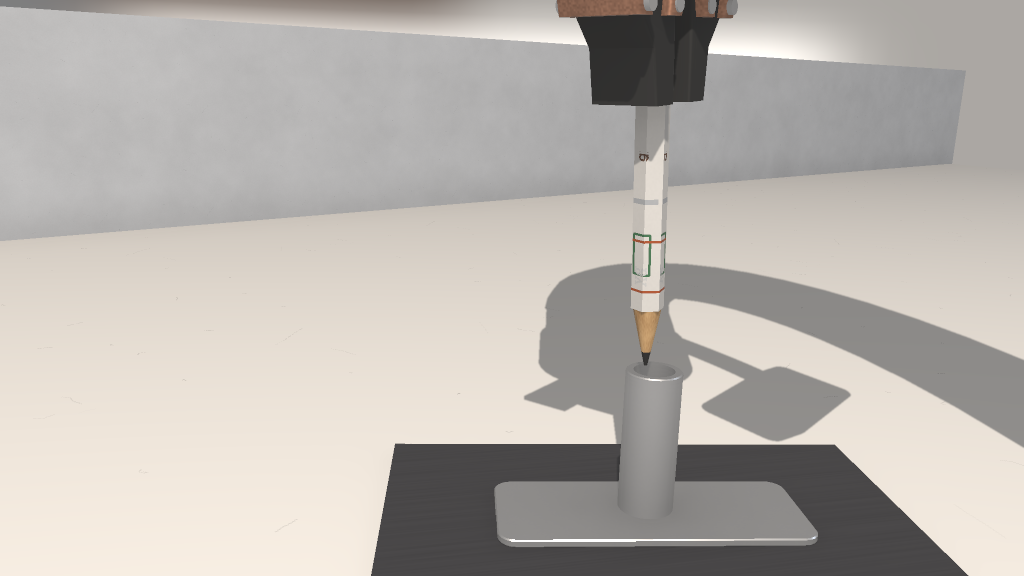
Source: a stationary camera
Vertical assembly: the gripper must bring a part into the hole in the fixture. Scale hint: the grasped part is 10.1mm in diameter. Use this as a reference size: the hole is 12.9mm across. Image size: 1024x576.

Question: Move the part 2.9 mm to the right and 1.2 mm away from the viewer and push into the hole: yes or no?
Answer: No. Swing the part's back end 2° to the right and 2° away from the viewer, pivoting on its lower end. Then make that move, and guide it straight in.
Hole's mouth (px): (654, 370)
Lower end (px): (645, 365)
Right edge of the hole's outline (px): (675, 371)
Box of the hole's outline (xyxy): [633, 363, 675, 377]
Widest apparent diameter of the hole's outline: 42 px
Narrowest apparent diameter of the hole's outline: 13 px
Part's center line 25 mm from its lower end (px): (647, 287)
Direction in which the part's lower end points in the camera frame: [0.01, 0.96, 0.27]
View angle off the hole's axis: 71°
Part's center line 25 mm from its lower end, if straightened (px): (650, 286)
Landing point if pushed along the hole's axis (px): (645, 370)
